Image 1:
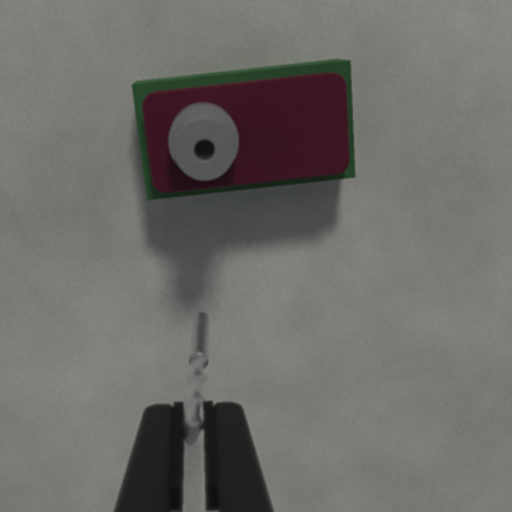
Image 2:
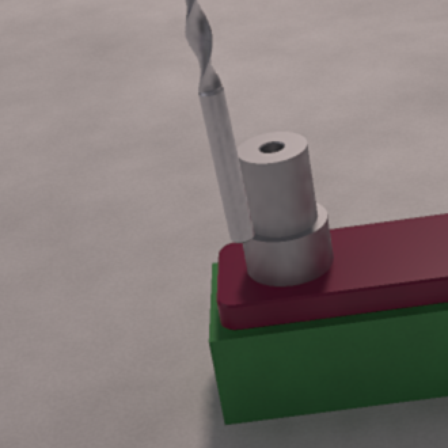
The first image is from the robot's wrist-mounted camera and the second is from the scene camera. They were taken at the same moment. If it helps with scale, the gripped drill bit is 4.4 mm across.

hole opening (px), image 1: (204, 150)
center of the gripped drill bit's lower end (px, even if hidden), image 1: (201, 319)
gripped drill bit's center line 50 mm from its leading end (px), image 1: (195, 400)
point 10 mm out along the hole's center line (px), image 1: (205, 155)
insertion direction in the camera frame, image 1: [-0.03, -0.35, 0.94]
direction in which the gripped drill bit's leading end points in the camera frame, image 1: [0.01, -0.35, 0.94]
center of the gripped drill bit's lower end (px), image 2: (242, 238)
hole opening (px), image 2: (271, 147)
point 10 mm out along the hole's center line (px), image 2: (264, 103)
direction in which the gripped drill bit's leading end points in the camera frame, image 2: [0.18, 0.89, 0.43]
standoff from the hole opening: 3 mm
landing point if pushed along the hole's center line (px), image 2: (245, 252)
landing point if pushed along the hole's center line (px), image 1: (201, 315)
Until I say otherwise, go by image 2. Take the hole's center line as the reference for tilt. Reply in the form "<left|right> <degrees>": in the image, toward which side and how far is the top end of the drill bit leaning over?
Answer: left 2
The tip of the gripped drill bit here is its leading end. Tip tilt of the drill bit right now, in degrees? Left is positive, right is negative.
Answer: -2°
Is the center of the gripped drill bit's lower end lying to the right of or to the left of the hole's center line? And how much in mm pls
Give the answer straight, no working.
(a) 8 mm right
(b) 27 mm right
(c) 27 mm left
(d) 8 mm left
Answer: d
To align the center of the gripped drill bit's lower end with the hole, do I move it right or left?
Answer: right
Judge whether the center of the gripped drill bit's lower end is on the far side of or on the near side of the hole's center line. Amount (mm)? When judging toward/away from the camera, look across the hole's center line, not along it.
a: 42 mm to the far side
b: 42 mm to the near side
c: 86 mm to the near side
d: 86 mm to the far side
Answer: b
